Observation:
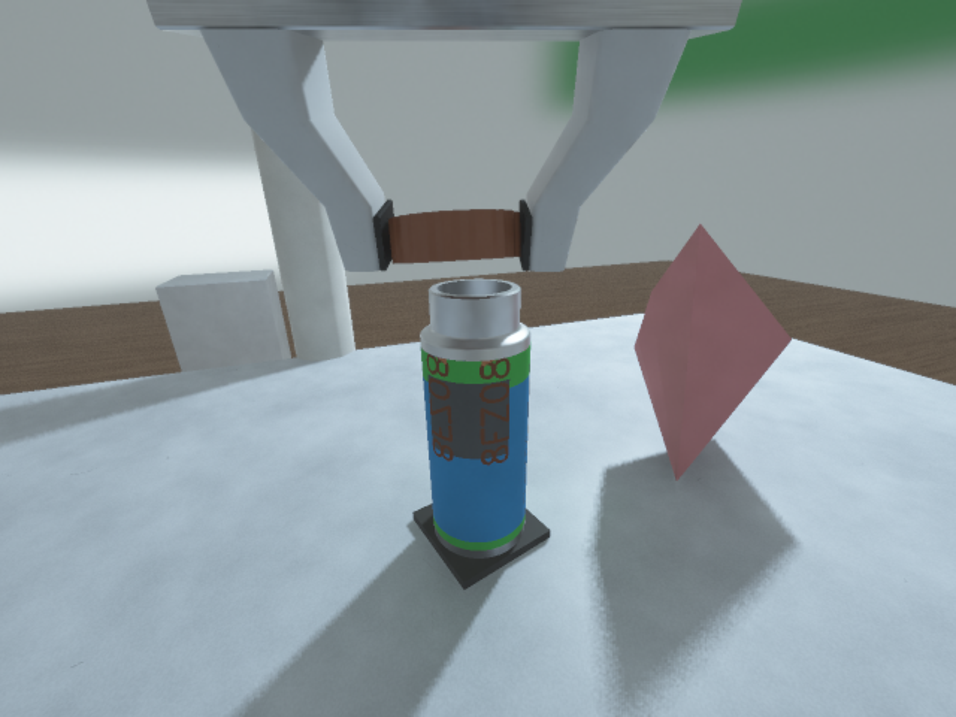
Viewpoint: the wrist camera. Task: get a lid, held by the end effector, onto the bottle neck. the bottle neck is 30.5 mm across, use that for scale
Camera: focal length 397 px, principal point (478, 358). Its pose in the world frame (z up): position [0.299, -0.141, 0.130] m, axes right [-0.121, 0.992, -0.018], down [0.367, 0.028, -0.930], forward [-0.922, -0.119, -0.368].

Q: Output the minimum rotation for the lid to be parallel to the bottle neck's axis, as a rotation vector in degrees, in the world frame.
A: [-3, 7, 0]

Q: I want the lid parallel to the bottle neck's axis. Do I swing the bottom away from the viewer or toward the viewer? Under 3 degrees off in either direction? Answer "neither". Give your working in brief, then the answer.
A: If it were straight, the lid would be seen about 82° from end-on
It's seen about 89° from end-on
Its back end leans 89 - 82 = 7° away from the viewer, so its bottom points toward the viewer
Answer: away

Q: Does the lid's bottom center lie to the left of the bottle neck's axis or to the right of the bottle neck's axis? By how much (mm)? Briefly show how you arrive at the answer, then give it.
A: Bottom at (457, 260), bottle neck at (474, 286)
Gap along the axis ≈ 10.9 mm
Pushed straight on, it lands at (458, 297)
Its miss has a component of 16.1 px to the left
Scale that way ≈ 3.19 px/mm
Offset = 16.1 / 3.19 = 5.0 mm
Answer: left, 5.0 mm

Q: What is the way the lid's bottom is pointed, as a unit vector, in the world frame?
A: [0.11, 0.05, -0.99]

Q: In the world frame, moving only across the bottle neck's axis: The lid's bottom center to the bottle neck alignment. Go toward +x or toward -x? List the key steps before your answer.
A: Move to the right ≈ 5.1 mm, along [-0.15, 0.99, 0.00]
Move away from the viewer ≈ 15.4 mm, along [-0.99, -0.15, 0.00]
x: 5.1 × -0.15 + 15.4 × -0.99 = -16.0 mm
Answer: -x
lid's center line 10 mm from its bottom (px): (454, 223)
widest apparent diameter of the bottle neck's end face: 88 px
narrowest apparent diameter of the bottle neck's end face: 18 px
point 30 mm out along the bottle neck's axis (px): (472, 188)
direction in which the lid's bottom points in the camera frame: [0.06, 0.97, 0.25]
